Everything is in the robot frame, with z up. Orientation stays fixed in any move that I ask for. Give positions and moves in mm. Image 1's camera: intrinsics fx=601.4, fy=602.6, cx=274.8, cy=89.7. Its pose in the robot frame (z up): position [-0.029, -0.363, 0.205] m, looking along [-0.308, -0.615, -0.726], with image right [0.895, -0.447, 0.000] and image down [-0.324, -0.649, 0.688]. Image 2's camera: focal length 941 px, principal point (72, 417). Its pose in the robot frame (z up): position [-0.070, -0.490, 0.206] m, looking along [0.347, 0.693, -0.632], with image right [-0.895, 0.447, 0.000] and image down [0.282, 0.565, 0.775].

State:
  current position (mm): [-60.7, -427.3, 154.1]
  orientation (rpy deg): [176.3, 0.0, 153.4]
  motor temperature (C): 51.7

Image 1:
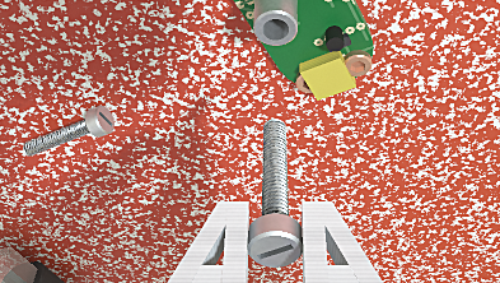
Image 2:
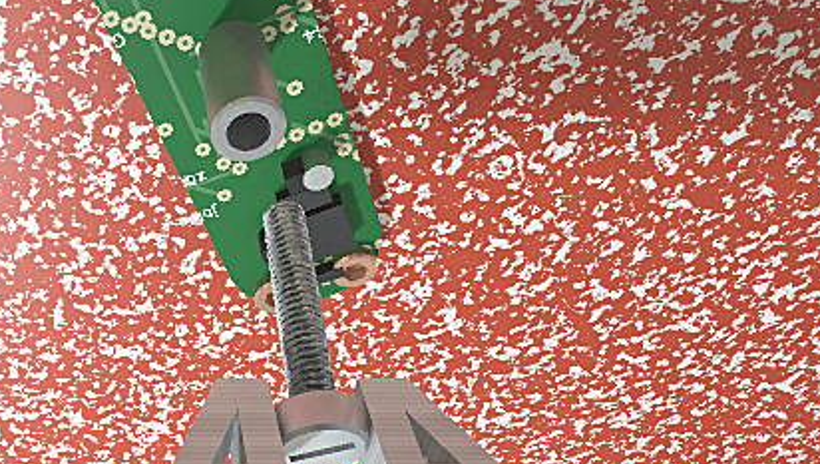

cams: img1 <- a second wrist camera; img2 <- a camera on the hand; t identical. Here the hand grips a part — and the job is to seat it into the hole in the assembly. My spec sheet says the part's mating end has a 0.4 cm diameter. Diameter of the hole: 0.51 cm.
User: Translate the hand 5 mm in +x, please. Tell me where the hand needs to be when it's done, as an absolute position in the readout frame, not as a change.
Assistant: [-55.7, -427.3, 154.1]

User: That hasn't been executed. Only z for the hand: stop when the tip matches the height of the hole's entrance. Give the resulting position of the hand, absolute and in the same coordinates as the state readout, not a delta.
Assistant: [-60.7, -427.3, 133.4]
